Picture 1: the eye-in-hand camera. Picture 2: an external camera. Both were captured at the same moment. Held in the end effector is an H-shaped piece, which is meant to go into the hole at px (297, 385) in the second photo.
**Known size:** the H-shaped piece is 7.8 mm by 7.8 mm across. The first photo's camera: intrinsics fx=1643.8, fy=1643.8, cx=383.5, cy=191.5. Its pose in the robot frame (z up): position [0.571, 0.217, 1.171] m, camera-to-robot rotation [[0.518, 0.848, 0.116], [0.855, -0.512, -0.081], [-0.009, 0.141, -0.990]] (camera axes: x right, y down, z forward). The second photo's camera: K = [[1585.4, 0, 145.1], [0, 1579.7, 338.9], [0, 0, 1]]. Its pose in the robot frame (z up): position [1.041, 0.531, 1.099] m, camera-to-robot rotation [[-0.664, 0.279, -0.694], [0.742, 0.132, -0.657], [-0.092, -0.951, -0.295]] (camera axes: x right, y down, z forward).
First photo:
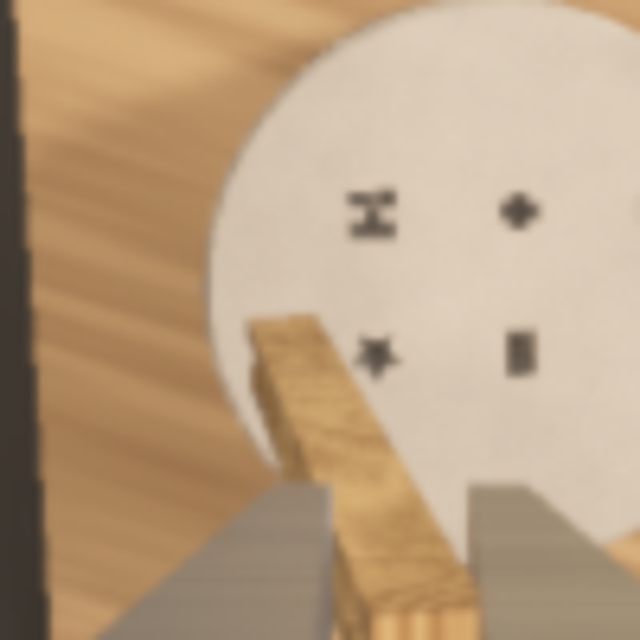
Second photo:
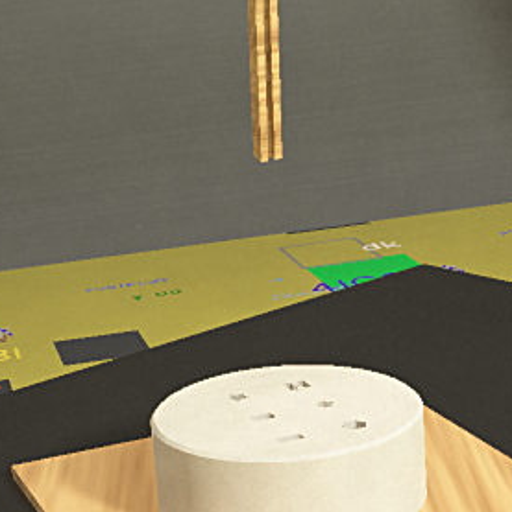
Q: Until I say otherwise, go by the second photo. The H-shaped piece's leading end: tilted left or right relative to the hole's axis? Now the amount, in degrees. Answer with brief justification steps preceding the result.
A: Leading end at [267, 156]
50 mm back along its center line: [262, 20]
If it were straight, that would be at [257, 15]
The difference has a component of 5.0 px right
At about 2.91 px/mm, that's 5.0 / 2.91 = 1.7 mm
Its back end leans asin(1.7 / 50) = 2° that way, so its leading end points left
=> left, 2°
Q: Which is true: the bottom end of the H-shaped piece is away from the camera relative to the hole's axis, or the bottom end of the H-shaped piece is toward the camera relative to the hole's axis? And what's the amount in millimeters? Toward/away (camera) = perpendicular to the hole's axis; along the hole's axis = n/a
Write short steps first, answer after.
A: Leading end at [267, 156], hole at [297, 385]
Gap along the axis ≈ 84.7 mm
Pushed straight in, it lands at [283, 379]
Its miss has a component of 6.6 px away from the camera
Scale that way ≈ 0.88 px/mm
Offset = 6.6 / 0.88 = 7.5 mm
=> away, 7.5 mm
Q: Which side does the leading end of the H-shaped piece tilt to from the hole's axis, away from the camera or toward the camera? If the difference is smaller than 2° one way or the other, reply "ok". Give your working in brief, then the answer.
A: If it were straight, the H-shaped piece would be seen about 79° from end-on
It's seen about 68° from end-on
Its back end leans 79 - 68 = 11° toward the camera, so its leading end points away from the camera
=> away
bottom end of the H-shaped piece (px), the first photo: [282, 349]
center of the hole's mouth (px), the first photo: [372, 214]
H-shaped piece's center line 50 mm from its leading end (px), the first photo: [356, 509]
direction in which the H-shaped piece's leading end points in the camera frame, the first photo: [-0.18, -0.17, 0.97]
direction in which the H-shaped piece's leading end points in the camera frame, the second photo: [0.07, 0.88, 0.48]
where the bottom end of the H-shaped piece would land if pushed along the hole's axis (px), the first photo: [318, 227]
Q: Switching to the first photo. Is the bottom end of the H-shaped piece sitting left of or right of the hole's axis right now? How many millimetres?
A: left, 8.7 mm
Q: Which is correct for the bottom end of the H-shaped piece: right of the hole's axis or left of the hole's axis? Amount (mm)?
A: left, 8.7 mm
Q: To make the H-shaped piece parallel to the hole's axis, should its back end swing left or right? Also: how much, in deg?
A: left, 11°
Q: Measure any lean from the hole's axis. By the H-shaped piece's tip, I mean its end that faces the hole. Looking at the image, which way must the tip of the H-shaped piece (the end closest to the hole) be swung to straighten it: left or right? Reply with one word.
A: right
